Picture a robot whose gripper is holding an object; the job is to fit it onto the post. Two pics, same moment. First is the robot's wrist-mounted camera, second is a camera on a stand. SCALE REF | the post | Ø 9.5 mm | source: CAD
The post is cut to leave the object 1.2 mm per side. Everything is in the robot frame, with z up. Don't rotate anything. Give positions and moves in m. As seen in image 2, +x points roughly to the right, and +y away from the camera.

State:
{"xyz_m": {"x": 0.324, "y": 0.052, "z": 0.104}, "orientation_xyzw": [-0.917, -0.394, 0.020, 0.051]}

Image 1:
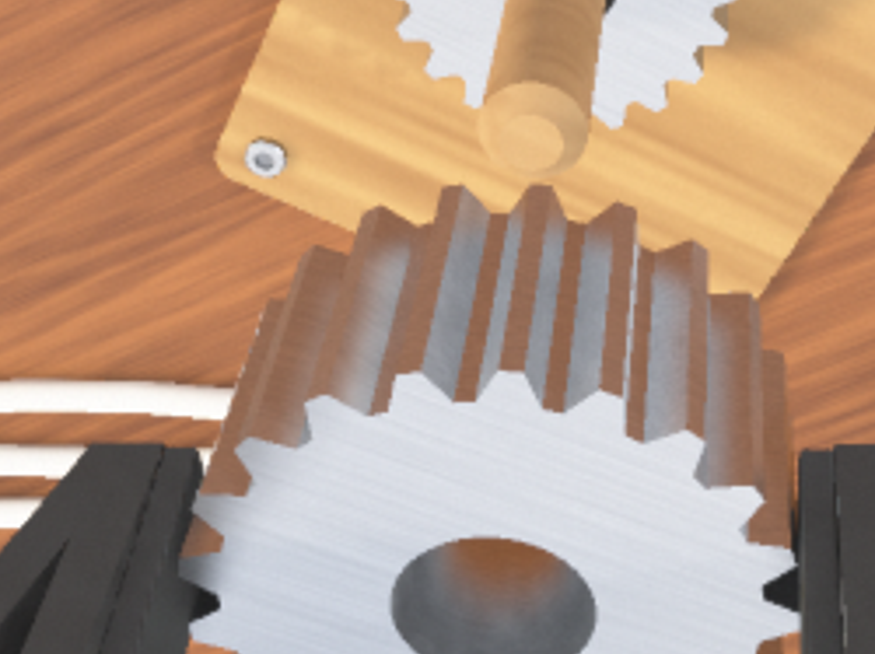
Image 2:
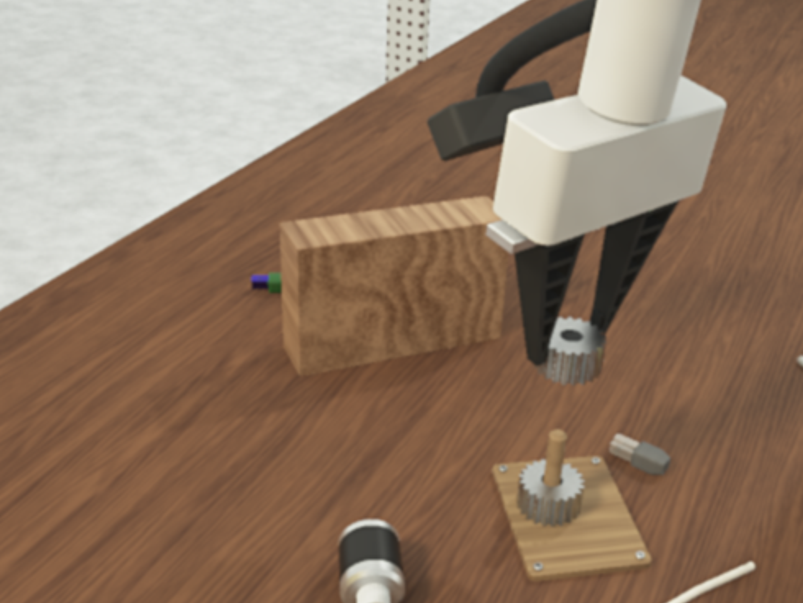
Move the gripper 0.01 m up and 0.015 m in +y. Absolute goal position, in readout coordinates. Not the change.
{"x": 0.324, "y": 0.067, "z": 0.114}
